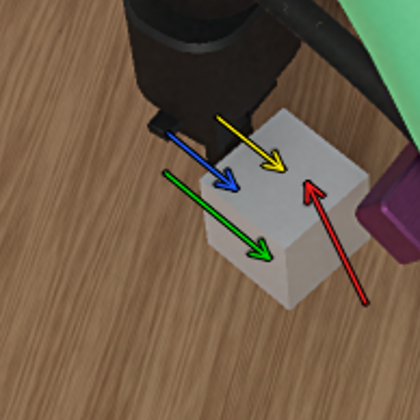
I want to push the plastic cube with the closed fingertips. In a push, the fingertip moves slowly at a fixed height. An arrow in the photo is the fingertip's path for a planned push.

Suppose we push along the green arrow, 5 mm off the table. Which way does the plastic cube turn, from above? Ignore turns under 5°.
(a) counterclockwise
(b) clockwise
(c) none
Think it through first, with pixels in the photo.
The push goes from (165, 173) to (268, 258).
In the photo, it goes mostly right.
The center of mass is at (286, 209). Projected to the push's height, it's at (288, 234).
The push's line passes below the center of mass.
Pushing right, below the center of mass, turns it counterclockwise.
Answer: a
